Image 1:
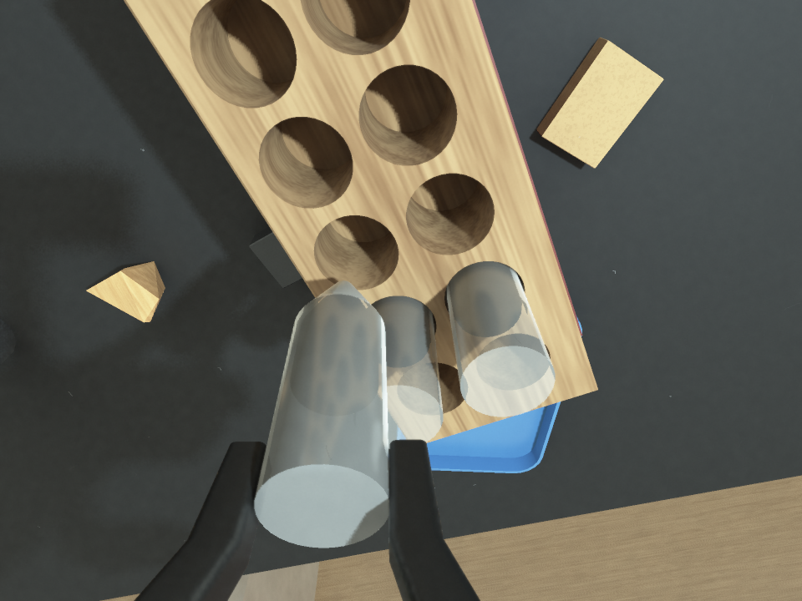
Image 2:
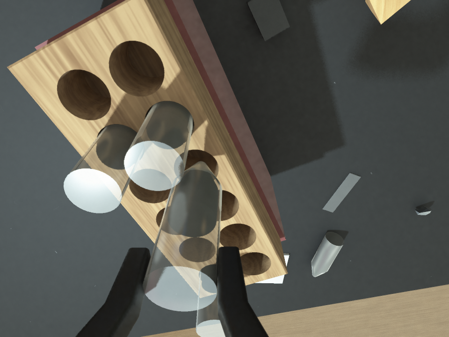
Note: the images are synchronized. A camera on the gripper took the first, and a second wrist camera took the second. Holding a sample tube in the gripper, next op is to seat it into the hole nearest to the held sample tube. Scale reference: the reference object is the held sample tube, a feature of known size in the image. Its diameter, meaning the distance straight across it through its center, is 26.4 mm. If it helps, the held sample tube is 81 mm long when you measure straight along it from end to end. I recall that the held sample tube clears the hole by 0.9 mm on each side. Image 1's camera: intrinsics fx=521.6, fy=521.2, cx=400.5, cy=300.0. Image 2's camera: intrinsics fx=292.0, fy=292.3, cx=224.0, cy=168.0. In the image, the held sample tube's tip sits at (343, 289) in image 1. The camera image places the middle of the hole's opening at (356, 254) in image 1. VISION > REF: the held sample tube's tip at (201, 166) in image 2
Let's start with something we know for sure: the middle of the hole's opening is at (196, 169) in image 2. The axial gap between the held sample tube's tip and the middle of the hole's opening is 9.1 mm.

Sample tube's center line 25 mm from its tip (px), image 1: (339, 335)
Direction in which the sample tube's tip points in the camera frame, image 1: [-0.04, -0.55, 0.84]
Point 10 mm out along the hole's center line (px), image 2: (195, 178)
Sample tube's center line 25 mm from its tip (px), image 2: (196, 192)
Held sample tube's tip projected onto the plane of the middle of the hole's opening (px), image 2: (202, 158)
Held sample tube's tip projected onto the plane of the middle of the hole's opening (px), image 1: (346, 275)

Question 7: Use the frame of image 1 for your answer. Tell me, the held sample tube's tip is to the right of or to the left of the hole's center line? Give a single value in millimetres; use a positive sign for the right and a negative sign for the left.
-2.4

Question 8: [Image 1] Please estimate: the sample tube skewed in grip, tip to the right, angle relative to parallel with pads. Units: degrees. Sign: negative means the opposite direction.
-2

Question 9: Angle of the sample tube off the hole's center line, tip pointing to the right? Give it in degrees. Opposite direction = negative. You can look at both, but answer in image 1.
-2

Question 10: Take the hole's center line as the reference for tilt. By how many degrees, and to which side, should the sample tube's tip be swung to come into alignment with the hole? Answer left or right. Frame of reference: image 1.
2 degrees, right

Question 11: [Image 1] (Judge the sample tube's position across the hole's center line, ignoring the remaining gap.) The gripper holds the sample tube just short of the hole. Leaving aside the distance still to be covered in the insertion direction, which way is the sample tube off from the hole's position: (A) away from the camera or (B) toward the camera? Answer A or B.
A
